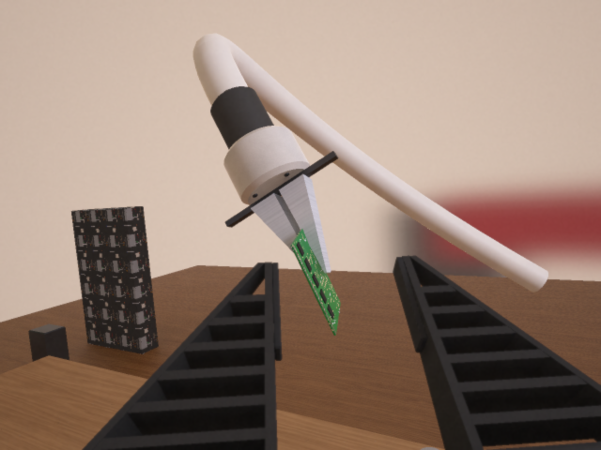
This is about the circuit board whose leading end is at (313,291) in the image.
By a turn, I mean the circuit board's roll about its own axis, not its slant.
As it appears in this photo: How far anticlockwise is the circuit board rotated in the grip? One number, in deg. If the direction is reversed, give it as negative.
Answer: -8
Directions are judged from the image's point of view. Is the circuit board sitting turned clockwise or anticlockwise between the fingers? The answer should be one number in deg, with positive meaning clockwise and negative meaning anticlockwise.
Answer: 8
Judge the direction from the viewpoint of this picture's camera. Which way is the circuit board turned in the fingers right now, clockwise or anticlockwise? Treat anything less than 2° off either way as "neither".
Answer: Clockwise
